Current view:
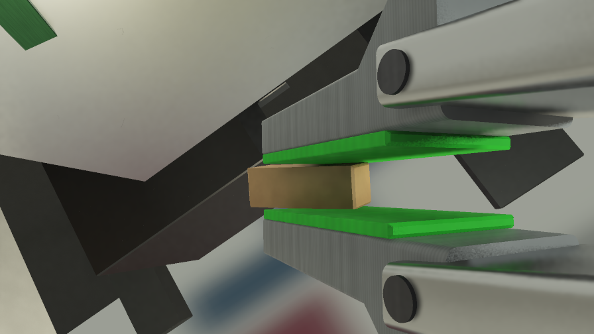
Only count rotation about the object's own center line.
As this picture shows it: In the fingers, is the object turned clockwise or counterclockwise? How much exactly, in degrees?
7 degrees counterclockwise
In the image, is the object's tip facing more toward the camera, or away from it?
Away
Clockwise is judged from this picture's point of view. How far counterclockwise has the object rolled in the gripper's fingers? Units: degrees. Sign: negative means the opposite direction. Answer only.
7
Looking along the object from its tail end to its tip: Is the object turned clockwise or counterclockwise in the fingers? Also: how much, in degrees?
7 degrees counterclockwise
